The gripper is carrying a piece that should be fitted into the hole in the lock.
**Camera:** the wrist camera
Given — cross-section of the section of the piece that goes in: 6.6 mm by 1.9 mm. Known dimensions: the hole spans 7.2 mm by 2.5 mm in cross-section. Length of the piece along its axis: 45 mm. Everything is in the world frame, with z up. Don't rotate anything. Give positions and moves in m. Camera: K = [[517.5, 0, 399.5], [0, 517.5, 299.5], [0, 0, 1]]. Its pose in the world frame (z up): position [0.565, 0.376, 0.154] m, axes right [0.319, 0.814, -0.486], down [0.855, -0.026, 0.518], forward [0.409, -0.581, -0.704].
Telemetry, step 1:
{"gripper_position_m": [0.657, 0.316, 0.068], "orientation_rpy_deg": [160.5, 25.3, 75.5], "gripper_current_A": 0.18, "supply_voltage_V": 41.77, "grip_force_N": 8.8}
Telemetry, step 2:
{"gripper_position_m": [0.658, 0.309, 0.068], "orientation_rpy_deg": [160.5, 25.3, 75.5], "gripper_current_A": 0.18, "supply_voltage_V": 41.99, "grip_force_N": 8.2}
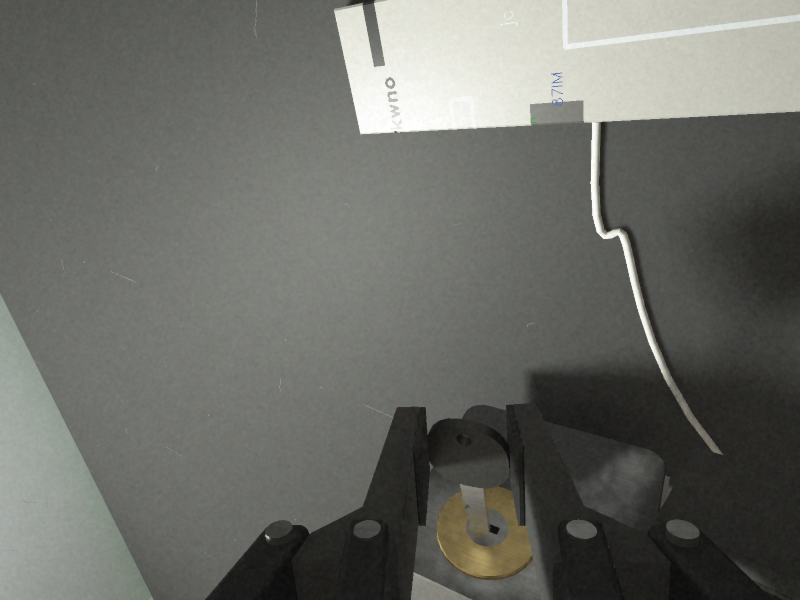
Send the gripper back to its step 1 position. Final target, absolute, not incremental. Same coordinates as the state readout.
[0.657, 0.316, 0.068]
